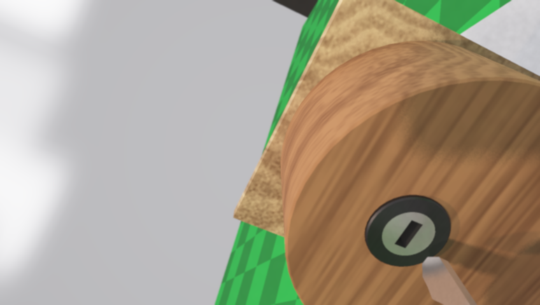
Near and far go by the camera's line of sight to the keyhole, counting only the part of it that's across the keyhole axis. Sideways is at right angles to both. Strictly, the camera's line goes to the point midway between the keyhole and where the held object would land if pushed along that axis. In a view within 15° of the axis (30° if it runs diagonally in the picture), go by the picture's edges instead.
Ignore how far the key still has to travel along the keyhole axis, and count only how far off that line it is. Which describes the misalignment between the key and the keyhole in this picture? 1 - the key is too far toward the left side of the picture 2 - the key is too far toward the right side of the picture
2
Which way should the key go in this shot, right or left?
It should go left.
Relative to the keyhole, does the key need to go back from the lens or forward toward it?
Forward toward the lens, 4.3 mm.
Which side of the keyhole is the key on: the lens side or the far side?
the far side
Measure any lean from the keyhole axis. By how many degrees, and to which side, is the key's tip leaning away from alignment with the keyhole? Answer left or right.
2 degrees, left
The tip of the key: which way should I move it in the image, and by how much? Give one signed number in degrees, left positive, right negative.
-2°
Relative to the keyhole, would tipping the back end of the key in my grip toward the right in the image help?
No
